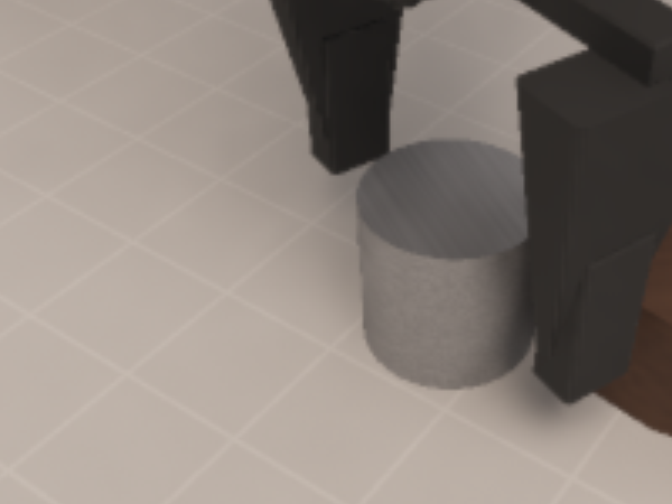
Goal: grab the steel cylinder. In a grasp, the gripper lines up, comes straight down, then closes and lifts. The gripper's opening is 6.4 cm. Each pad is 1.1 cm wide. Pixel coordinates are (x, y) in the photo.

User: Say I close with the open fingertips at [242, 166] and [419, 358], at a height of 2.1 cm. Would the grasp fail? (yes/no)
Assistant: yes
